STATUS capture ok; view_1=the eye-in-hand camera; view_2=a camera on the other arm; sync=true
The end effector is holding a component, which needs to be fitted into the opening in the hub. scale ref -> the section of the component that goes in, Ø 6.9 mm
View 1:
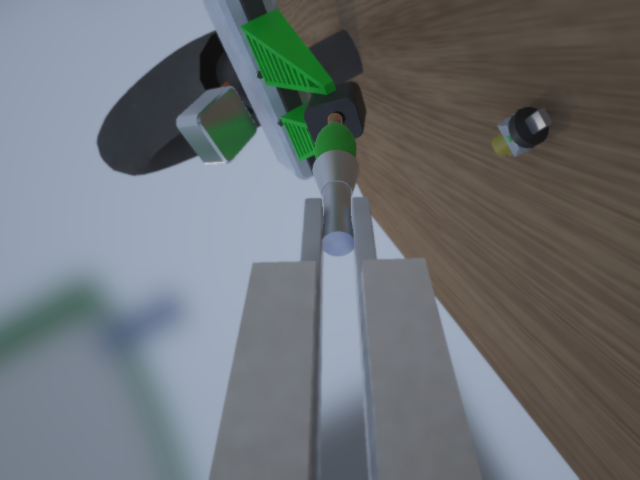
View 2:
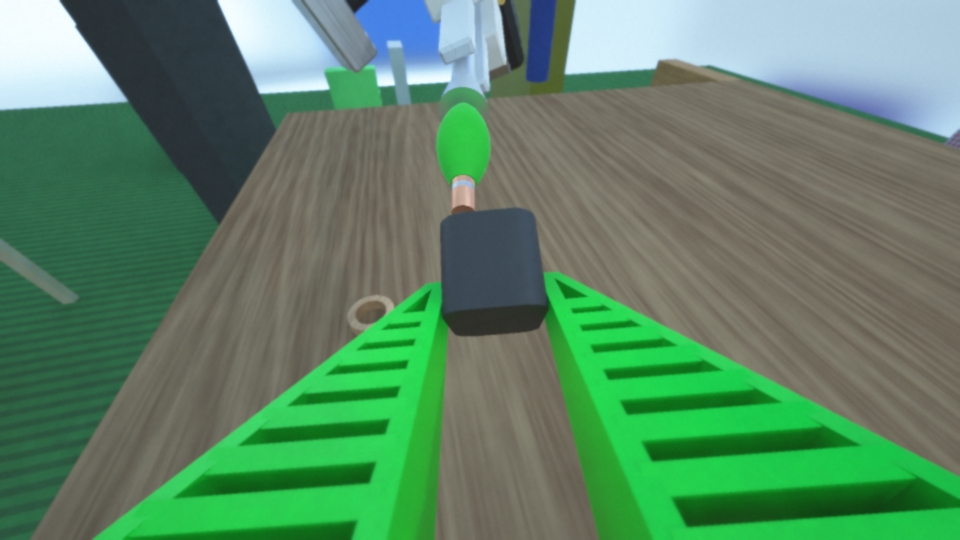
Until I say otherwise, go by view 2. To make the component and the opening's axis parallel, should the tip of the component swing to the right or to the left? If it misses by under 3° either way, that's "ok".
ok
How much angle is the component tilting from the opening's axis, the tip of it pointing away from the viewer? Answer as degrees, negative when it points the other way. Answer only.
-7
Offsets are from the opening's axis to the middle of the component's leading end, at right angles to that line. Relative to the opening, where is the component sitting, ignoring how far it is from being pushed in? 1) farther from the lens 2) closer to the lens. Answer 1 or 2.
1
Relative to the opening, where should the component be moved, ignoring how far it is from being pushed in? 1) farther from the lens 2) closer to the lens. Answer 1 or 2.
2
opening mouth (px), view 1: (338, 118)
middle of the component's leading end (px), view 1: (334, 119)
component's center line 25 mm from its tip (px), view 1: (335, 145)
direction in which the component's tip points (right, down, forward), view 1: [-0.01, -0.67, 0.74]
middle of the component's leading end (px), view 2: (463, 212)
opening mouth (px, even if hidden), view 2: (481, 244)
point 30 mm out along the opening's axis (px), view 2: (475, 155)
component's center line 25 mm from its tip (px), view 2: (463, 152)
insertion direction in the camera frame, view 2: [0.07, 0.93, -0.36]
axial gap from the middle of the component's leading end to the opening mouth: 11 mm
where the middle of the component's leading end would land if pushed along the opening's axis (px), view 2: (465, 248)
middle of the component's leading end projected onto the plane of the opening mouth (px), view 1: (337, 109)
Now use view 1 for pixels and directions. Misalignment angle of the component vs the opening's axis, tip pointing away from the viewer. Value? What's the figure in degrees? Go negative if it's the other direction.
2
